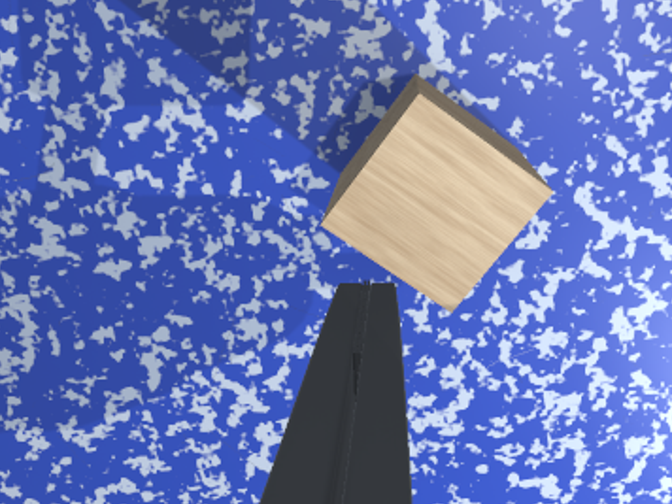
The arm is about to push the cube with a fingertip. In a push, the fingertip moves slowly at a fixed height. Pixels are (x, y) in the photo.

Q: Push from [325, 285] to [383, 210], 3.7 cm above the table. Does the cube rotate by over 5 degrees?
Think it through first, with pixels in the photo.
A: In the photo, it goes mostly up.
The center of mass is at [431, 181]. Projected to the push's height, it's at [434, 198].
The push's line passes left of the center of mass.
Pushing up, left of the center of mass, turns it clockwise.
Answer: Yes
